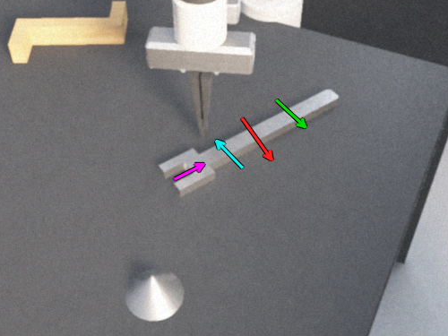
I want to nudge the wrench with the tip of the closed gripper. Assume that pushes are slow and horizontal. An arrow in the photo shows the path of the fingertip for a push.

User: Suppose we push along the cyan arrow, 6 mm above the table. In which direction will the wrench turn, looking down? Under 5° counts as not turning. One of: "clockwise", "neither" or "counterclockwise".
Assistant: clockwise
